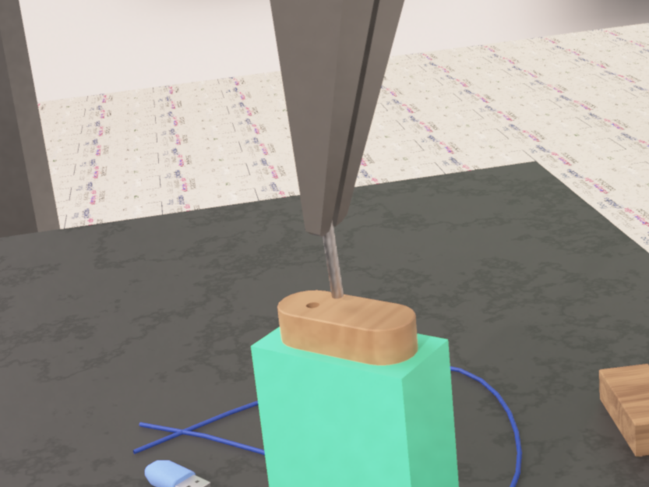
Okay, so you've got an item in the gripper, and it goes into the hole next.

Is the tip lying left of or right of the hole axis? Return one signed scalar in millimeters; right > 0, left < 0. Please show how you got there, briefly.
Tip at [337, 296], hole at [312, 305]
Gap along the axis ≈ 4.2 mm
Pushed straight in, it lands at [338, 307]
Its miss has a component of 25.7 px right
Scale that way ≈ 2.93 px/mm
Offset = 25.7 / 2.93 = 8.8 mm
So: +8.8
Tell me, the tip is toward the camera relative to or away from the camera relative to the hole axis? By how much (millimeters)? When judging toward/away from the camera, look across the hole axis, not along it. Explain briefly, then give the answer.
Tip at [337, 296], hole at [312, 305]
Gap along the axis ≈ 4.2 mm
Pushed straight in, it lands at [338, 307]
Its miss has a component of 5.0 px toward the camera
Scale that way ≈ 1.17 px/mm
Offset = 5.0 / 1.17 = 4.3 mm
So: toward, 4.3 mm
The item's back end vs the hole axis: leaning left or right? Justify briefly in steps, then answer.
Tip at [337, 296]
20 mm back along its center line: [329, 242]
If it were straight, that would be at [332, 241]
The difference has a component of 2.6 px left
At about 3.0 px/mm, that's 2.6 / 3.0 = 0.9 mm
Its back end leans asin(0.9 / 20) = 3° that way, so its tip points right
So: left
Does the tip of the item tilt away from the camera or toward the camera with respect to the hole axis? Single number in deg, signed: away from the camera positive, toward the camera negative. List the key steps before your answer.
If it were straight, the item would be seen about 67° from end-on
It's seen about 64° from end-on
Its back end leans 67 - 64 = 3° toward the camera, so its tip points away from the camera
So: +3
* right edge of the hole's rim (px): [319, 304]
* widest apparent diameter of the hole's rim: 14 px
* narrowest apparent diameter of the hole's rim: 6 px
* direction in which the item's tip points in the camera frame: [0.14, 0.92, 0.37]
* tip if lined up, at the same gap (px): [311, 293]
